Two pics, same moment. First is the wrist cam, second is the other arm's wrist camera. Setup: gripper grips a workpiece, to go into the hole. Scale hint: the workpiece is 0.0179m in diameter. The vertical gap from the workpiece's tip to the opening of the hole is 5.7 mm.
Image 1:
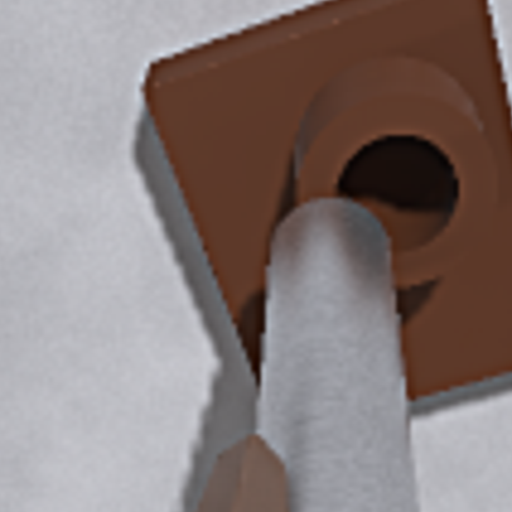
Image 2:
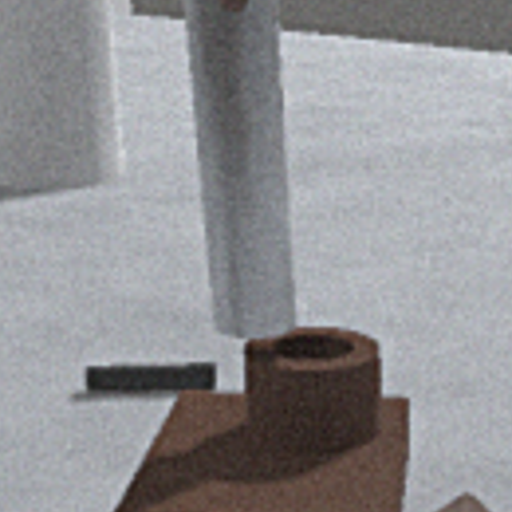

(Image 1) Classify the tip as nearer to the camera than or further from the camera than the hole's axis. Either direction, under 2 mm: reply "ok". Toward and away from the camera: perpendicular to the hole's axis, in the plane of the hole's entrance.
Further
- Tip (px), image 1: [329, 255]
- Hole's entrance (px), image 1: [396, 195]
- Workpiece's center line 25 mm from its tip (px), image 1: [331, 337]
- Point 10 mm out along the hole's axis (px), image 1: [402, 222]
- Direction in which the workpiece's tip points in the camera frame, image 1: [0.03, -0.61, 0.79]
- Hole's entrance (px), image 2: [312, 347]
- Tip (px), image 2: [255, 325]
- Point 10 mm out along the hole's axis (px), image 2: [311, 302]
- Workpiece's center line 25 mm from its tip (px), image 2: [246, 208]
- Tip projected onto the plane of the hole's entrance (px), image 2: [256, 350]
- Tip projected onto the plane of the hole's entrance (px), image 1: [328, 239]

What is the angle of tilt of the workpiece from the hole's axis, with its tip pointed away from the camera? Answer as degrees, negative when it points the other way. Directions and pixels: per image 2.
0

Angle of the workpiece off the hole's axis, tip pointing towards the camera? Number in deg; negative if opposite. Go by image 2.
0
